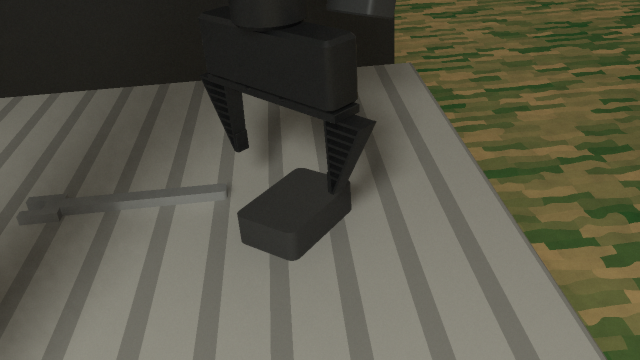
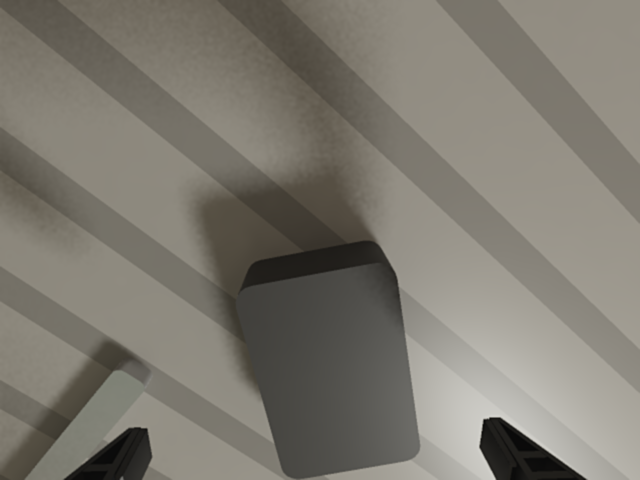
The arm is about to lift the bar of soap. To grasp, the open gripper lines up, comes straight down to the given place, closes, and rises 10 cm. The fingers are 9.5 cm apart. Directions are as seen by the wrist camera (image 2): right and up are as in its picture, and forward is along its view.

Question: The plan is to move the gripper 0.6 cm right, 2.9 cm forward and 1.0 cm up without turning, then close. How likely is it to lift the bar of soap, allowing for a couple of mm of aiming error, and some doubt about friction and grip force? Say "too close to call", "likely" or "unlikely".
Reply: likely
